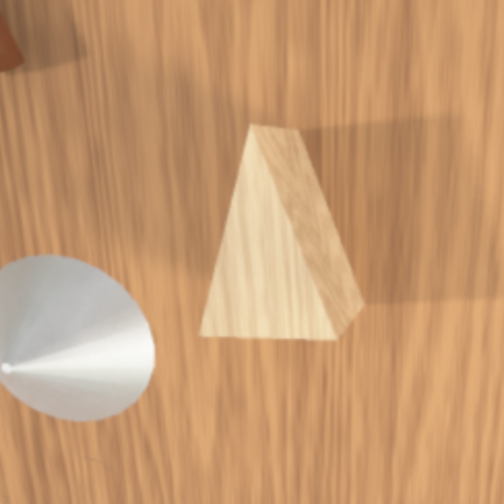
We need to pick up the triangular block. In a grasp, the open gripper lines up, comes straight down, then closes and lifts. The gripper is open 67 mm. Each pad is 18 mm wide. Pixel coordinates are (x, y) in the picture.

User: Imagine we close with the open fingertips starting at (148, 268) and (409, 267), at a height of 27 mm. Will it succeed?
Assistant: Yes.
